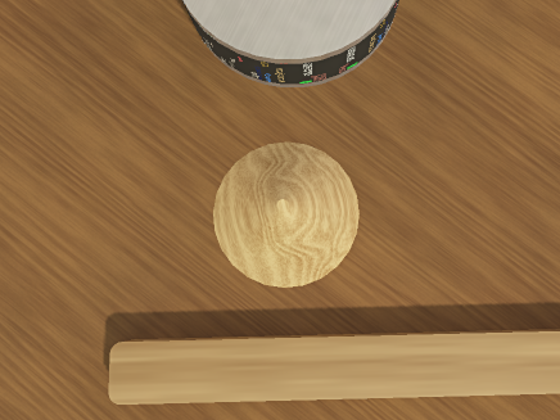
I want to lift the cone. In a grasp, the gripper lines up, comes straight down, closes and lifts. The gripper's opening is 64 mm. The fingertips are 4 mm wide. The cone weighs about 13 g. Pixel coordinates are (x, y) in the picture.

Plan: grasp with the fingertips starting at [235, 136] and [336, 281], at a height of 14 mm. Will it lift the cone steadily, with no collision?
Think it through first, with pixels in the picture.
Way in: clear.
The fingers overlap it by 11 mm from their tips.
They meet a corner or a slope.
That's too steep for friction to hold.
Answer: No.
